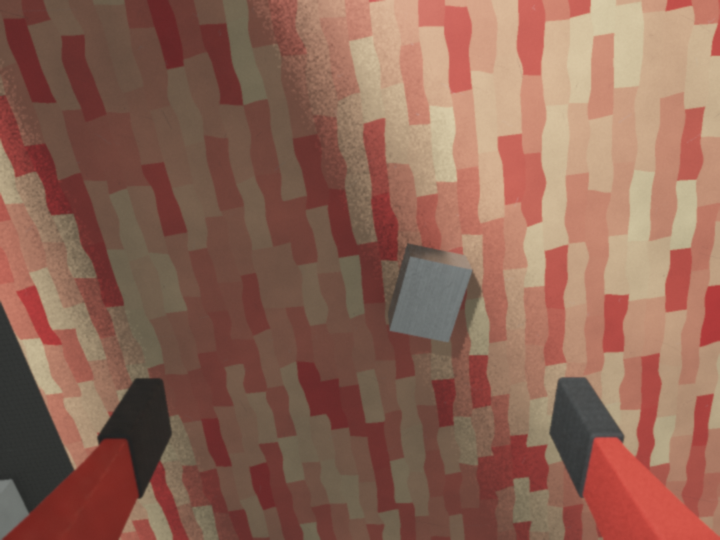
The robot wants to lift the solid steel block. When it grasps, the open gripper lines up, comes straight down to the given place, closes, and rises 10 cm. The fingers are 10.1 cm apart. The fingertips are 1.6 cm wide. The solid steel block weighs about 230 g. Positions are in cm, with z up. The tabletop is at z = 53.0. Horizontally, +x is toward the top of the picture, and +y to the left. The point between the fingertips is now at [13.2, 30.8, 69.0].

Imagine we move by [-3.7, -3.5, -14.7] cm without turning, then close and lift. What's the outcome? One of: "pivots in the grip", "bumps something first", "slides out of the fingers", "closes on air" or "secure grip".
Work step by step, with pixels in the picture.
Open fingertips: [331, 293] and [520, 292]
Their height above the table: 1.3 cm
Way in: clear.
The fingers overlap it by 0.7 cm from their tips.
Width at the pads: 3.6 cm
Once gripped, the pads press on it about 5° from head-on.
Weight: about 230 g
Center of mass: [427, 292], 0.1 cm horizontally from the middle of where it's gripped
The pads can hold that.
Answer: secure grip
